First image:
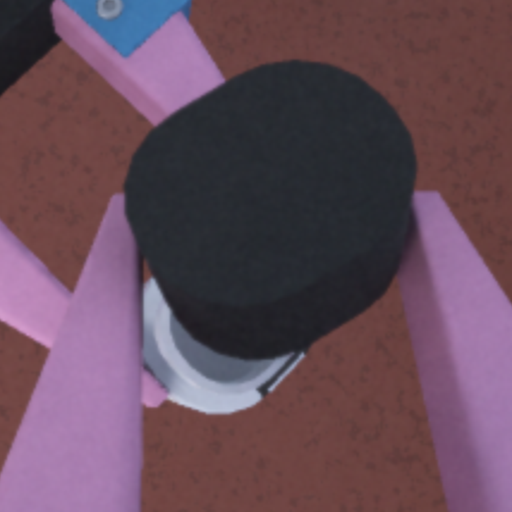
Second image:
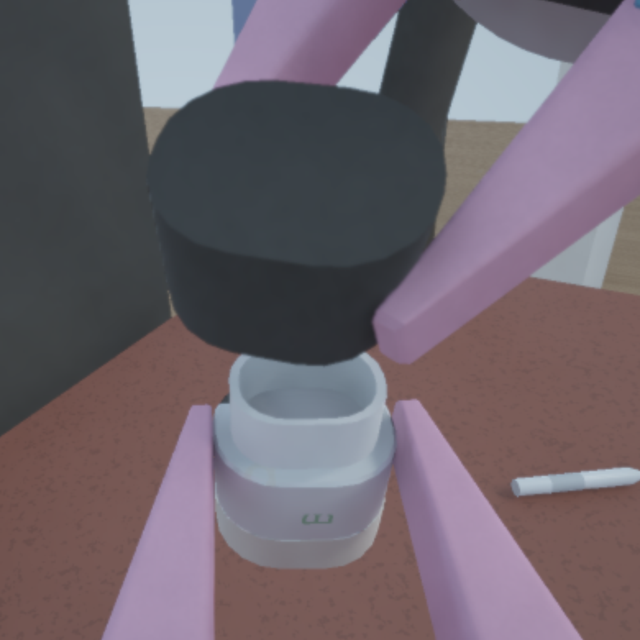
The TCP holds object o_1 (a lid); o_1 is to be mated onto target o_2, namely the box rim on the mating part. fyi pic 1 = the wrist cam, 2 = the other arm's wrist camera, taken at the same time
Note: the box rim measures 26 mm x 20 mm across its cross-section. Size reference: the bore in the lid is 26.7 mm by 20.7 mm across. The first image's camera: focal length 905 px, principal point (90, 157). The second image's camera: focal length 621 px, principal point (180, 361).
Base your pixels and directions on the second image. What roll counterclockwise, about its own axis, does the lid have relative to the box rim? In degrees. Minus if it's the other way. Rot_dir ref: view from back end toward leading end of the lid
-15
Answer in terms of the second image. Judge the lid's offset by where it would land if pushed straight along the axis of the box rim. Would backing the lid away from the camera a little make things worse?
No
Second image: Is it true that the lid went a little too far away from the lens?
No
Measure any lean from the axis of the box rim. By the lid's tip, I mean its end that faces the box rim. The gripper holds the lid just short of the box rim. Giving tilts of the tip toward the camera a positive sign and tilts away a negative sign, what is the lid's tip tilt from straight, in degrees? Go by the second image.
-20°
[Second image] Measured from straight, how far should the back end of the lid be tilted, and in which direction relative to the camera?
20°, away from the camera
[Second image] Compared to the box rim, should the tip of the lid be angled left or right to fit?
Right.
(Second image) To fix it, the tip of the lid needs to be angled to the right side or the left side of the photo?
It needs to be angled to the right side.
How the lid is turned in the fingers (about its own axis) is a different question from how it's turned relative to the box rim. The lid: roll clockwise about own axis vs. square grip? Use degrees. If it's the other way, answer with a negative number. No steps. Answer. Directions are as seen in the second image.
-30
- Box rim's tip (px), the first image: (241, 311)
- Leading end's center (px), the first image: (275, 249)
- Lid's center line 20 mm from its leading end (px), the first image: (266, 182)
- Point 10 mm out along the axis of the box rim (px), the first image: (253, 307)
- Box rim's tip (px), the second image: (306, 380)
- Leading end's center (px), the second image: (282, 279)
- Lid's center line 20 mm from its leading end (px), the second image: (291, 176)
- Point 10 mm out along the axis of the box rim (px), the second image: (310, 335)
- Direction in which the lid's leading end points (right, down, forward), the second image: [0.10, 0.46, 0.88]
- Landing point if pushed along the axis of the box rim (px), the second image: (277, 400)
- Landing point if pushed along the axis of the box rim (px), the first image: (243, 267)
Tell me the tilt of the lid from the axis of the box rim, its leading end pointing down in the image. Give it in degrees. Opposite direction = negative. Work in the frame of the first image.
15
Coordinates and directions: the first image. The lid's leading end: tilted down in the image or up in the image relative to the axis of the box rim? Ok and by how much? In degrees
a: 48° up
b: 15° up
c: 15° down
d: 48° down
c
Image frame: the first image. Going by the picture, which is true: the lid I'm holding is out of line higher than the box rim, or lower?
higher
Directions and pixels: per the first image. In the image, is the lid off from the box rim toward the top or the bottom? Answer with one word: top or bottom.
top
